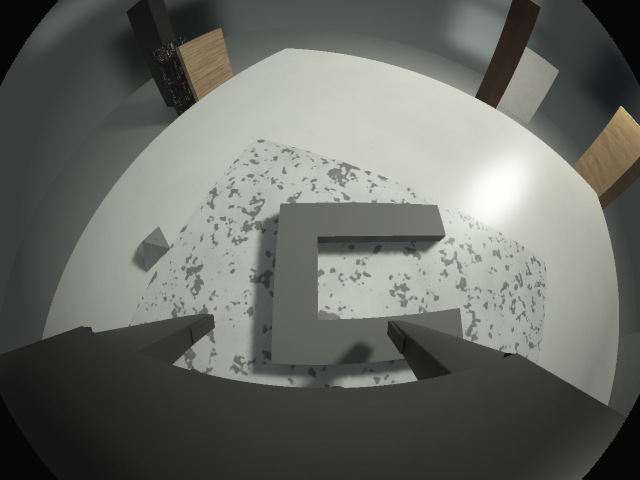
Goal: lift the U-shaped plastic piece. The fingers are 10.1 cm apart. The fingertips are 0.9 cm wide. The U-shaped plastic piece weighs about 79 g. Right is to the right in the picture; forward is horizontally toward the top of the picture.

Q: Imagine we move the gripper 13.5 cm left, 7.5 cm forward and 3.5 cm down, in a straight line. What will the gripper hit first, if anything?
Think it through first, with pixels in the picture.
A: Path of the gripper's tip: [297, 328] to [168, 236]
Height above the table: 2.0 cm to -1.5 cm
After 4.8 cm, a finger hits the U-shaped plastic piece at [316, 301].
Answer: The U-shaped plastic piece

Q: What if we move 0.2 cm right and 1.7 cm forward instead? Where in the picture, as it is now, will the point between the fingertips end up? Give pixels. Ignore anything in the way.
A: [301, 299]

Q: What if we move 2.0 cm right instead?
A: [333, 328]

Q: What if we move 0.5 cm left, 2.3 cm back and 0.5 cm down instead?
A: [289, 367]

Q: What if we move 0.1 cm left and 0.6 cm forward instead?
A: [295, 317]

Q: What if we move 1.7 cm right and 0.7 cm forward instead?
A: [328, 316]
